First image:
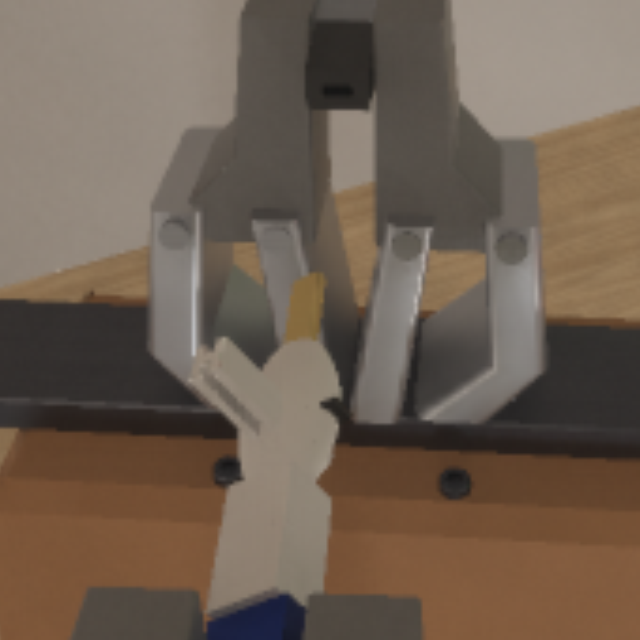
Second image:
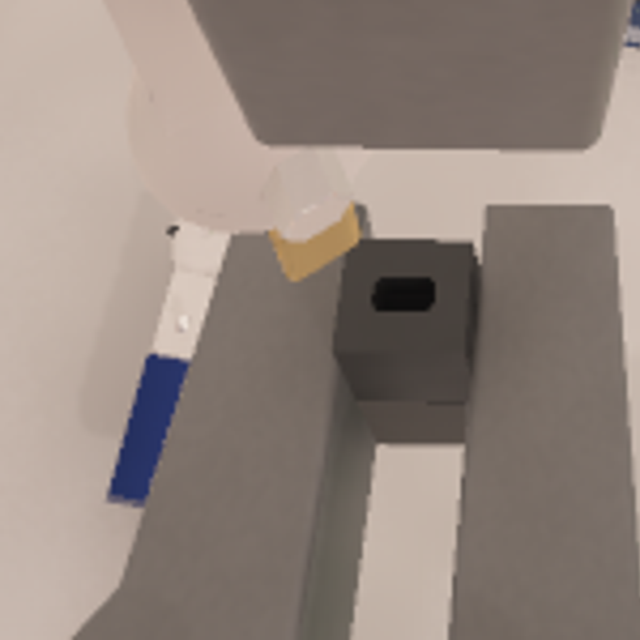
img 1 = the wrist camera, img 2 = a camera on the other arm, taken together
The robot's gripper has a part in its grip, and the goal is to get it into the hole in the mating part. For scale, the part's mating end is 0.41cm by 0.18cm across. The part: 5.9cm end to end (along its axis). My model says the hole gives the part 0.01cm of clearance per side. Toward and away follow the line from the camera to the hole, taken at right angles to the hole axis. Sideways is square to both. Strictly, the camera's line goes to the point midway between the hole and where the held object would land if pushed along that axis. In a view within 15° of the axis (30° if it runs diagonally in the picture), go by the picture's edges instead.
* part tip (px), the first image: (309, 281)
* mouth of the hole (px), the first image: (337, 90)
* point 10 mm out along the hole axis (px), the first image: (328, 140)
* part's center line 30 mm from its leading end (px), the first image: (276, 521)
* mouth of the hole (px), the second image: (403, 294)
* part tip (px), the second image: (321, 246)
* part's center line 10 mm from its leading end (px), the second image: (295, 171)
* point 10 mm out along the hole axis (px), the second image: (384, 242)
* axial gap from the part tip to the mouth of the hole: 27.9 mm
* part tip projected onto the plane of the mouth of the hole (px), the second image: (389, 398)
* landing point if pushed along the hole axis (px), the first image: (337, 124)
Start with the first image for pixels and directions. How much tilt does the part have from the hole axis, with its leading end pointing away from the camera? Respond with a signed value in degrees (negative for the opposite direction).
0.6
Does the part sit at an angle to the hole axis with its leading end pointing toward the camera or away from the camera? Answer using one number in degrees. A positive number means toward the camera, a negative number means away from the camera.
-0.6
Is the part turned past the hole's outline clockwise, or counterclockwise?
counterclockwise
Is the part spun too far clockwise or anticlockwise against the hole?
anticlockwise
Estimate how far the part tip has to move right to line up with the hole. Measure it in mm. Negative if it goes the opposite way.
-0.9
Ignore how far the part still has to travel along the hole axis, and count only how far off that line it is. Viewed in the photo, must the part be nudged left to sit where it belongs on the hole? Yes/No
Yes
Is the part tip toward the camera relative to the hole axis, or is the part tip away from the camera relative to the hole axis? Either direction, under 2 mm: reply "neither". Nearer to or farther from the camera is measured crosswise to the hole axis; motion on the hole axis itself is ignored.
away
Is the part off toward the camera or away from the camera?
away from the camera
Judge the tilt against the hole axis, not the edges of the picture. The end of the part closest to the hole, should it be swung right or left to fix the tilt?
It should be swung right.
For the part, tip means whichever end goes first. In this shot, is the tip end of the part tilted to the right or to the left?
It's tilted to the left.
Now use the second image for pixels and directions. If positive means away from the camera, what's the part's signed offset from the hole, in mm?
-4.8 mm
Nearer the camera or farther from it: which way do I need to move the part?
Farther from it.
